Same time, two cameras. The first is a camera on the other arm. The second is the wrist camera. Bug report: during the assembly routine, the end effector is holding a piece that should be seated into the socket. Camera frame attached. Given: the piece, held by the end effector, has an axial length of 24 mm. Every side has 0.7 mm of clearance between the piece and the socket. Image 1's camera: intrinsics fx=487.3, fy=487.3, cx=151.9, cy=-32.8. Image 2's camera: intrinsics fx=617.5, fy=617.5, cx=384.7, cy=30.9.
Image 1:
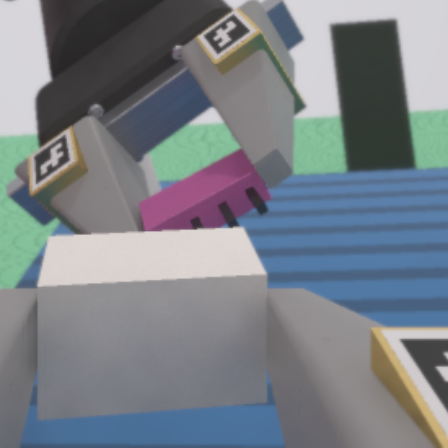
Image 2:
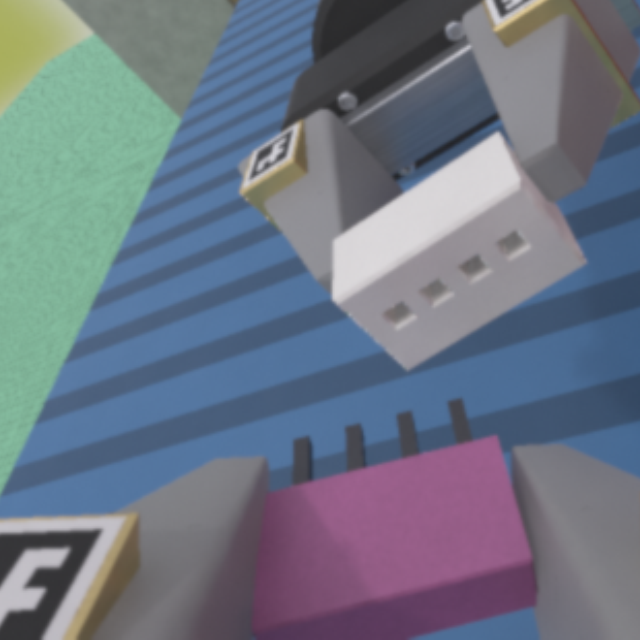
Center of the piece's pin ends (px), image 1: (219, 233)
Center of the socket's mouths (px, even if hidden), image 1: (149, 278)
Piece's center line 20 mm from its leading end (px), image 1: (200, 195)
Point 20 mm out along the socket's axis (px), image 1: (142, 225)
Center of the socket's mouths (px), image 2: (455, 281)
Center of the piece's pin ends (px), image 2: (379, 423)
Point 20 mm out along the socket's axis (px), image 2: (479, 385)
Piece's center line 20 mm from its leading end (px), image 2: (395, 576)
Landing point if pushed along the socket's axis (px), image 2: (374, 335)
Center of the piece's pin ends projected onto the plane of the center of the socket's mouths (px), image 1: (236, 277)

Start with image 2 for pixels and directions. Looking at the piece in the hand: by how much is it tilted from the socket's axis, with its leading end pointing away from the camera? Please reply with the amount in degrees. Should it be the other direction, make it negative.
1

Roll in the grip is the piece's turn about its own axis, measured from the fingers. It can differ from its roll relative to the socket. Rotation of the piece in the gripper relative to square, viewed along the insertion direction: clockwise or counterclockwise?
Counterclockwise

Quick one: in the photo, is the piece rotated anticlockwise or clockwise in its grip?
It's rotated anticlockwise in its grip.

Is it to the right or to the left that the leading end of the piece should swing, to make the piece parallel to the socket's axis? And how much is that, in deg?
Right, 2°

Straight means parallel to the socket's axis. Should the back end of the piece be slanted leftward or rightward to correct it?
It should be slanted leftward.

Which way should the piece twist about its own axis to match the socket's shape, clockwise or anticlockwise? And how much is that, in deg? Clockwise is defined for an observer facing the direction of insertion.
Anticlockwise, 25°

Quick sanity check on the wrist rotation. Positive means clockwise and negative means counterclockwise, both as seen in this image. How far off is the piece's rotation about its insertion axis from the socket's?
25°

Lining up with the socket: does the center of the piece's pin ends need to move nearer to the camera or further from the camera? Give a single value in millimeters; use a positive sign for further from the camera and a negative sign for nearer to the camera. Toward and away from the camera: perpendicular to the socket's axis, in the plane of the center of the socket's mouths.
-10

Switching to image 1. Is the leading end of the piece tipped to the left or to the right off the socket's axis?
Right
